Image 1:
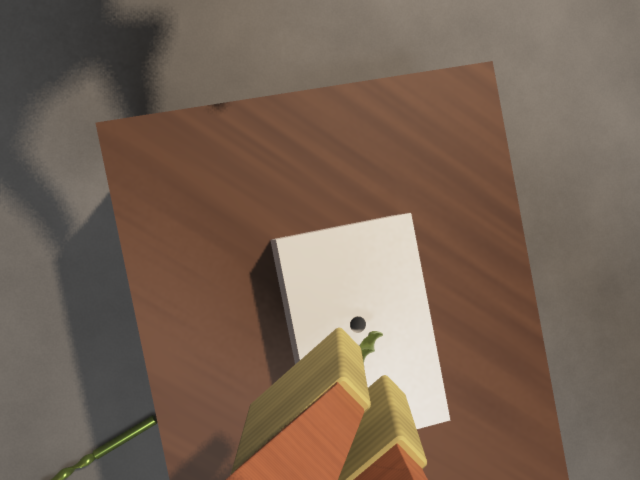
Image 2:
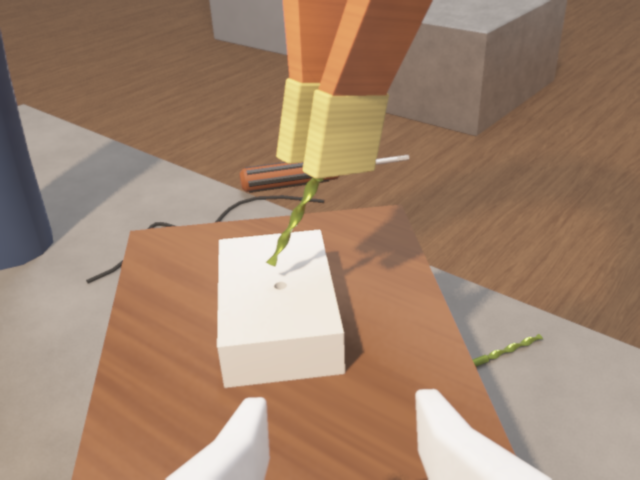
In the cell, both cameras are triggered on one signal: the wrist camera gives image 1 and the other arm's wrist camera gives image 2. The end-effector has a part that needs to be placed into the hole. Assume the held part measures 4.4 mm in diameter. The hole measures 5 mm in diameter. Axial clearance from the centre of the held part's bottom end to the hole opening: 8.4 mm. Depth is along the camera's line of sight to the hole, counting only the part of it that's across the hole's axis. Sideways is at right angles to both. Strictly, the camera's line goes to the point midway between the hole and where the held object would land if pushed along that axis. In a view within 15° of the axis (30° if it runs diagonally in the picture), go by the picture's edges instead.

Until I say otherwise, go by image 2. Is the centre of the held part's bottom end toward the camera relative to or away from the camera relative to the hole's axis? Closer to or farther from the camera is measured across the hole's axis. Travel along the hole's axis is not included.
away
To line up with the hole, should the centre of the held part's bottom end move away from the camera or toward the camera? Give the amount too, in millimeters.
toward, 2.2 mm
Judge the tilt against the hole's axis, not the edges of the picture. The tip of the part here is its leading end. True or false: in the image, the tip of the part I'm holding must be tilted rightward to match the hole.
True
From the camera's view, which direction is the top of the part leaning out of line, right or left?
Right
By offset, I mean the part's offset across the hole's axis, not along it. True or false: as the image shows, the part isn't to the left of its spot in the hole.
False
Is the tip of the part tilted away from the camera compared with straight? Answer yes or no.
no
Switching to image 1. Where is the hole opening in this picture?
[357, 324]
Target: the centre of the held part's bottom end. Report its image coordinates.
[375, 334]
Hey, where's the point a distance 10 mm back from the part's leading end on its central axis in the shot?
[366, 348]
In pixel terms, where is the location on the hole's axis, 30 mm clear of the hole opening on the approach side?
[386, 342]
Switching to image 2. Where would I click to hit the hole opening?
[280, 285]
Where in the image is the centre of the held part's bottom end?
[270, 264]
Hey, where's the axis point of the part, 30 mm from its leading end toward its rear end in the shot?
[308, 194]
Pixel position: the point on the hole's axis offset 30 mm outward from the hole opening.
[273, 216]
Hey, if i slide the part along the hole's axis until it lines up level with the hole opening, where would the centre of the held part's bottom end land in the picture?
[272, 282]
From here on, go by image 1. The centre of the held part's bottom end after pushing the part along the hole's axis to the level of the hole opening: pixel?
[368, 329]
